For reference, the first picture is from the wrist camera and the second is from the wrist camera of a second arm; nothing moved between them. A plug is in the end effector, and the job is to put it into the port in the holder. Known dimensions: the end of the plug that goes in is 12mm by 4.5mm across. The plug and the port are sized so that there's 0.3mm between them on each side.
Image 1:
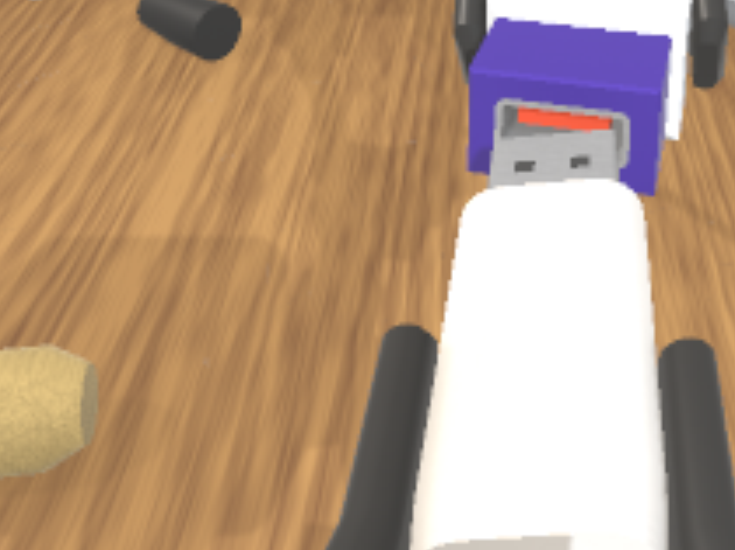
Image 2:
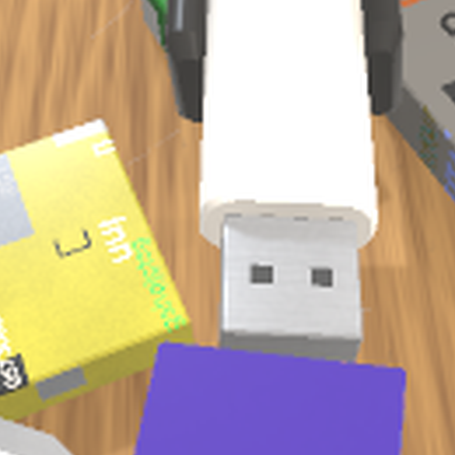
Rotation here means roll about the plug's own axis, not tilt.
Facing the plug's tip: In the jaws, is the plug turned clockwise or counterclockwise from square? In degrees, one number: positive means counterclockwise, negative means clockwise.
-9
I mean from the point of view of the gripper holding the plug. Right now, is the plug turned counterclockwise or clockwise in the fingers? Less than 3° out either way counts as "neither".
Counterclockwise
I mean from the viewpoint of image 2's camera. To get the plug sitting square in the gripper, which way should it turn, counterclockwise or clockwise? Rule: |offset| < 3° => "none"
Counterclockwise
